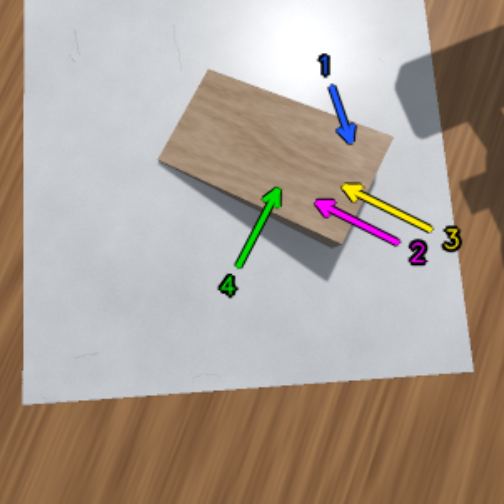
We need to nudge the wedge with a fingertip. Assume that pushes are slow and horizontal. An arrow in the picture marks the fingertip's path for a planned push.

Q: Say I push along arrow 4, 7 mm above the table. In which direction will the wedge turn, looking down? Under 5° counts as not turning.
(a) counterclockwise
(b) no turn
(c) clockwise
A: b

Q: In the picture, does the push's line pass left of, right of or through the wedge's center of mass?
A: Through it

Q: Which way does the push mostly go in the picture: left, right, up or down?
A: up

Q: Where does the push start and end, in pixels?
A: From [238, 265] to [277, 190]
